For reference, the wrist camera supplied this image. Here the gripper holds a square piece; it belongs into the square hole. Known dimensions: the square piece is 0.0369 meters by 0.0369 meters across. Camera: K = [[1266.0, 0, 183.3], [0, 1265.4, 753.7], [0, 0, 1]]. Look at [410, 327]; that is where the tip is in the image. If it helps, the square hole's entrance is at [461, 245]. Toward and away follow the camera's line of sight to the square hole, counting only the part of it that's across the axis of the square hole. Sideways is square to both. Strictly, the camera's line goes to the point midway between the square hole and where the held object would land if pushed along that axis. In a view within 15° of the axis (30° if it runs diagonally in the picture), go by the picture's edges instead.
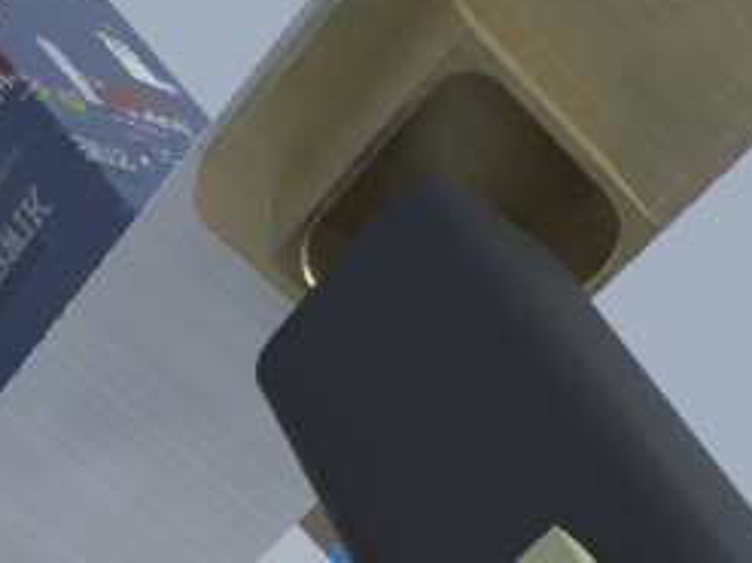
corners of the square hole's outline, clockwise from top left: [468, 48], [642, 232], [454, 412], [285, 259]
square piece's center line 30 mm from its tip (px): [504, 472]
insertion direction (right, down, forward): [0.07, -0.62, 0.78]
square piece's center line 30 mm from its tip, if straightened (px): [428, 415]
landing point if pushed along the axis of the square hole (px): [401, 278]
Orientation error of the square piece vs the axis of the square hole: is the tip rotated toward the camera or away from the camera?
toward
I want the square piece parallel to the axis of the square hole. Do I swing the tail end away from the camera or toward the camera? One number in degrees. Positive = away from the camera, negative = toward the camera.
-25
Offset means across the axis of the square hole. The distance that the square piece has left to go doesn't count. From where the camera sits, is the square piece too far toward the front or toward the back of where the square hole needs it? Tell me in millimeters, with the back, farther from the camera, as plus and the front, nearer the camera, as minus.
+1.7 mm
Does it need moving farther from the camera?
No.
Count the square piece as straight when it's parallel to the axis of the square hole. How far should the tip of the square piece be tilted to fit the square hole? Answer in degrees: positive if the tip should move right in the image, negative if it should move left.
+14°
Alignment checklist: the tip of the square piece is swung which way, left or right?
left
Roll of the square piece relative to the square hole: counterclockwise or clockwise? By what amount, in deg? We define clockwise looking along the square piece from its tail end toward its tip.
counterclockwise, 3 deg
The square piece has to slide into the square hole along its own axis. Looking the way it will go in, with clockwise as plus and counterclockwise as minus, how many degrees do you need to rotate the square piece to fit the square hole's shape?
+3°
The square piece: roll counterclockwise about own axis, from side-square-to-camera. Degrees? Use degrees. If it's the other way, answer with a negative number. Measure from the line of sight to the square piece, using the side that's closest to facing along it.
18
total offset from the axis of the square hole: 9.8 mm
